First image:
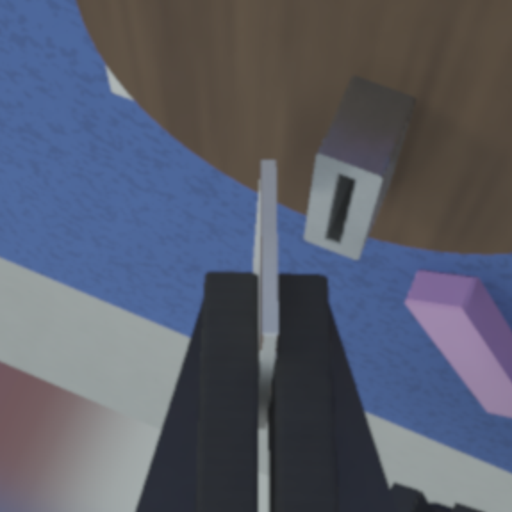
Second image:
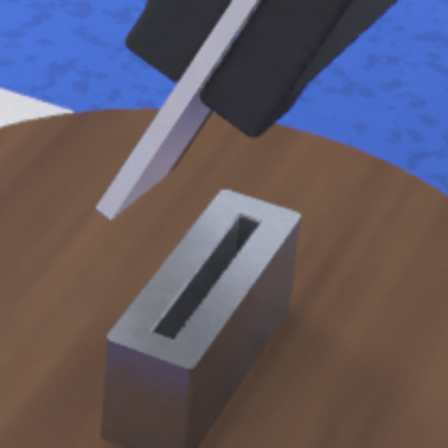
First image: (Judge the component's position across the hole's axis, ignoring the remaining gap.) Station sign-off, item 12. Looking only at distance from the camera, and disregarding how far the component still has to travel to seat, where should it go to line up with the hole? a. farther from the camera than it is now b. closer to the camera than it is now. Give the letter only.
a
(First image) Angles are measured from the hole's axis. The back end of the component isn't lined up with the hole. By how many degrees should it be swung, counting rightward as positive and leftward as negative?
-18.7°
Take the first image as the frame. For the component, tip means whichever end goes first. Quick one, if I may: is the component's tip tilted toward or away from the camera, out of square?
Away
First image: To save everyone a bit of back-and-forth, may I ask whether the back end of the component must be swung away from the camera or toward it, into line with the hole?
Away
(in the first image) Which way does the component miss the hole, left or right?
left
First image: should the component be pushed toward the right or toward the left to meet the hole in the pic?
toward the right
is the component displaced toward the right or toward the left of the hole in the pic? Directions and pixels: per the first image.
toward the left
